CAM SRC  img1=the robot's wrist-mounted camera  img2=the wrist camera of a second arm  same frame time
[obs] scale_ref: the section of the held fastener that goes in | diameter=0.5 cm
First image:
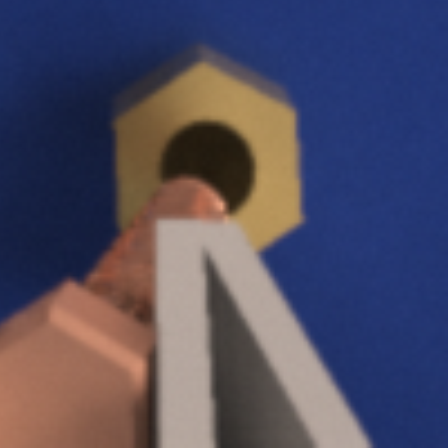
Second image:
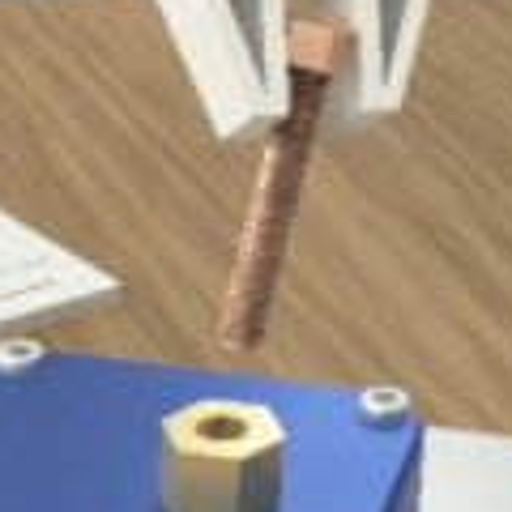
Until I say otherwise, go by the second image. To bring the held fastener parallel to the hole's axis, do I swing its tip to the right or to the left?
Right
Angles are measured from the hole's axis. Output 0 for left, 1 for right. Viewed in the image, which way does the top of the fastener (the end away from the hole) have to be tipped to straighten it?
0
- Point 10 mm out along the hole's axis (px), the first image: (215, 204)
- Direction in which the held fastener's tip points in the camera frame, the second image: [-0.26, 0.94, 0.23]
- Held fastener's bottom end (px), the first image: (186, 220)
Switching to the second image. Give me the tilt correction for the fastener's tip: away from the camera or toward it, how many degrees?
Away from the camera, 3°
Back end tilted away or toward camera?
away
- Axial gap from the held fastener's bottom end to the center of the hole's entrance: 9.6 mm
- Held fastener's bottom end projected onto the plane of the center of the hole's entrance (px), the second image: (236, 422)
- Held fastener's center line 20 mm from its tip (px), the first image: (126, 311)
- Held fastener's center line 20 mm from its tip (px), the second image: (282, 170)
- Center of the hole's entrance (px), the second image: (222, 428)
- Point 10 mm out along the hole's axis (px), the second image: (226, 344)
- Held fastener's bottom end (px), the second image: (240, 342)
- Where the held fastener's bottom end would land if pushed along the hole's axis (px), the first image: (181, 187)
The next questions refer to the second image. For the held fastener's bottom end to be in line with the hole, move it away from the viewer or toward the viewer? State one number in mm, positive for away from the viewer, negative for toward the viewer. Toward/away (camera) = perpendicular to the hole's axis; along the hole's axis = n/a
-1.4
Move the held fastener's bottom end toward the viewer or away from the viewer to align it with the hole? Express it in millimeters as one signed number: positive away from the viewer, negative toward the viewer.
-1.4
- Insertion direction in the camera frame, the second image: [-0.10, 0.95, 0.31]
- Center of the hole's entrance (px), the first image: (207, 170)
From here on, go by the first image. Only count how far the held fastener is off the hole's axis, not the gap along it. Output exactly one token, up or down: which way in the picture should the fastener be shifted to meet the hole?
up
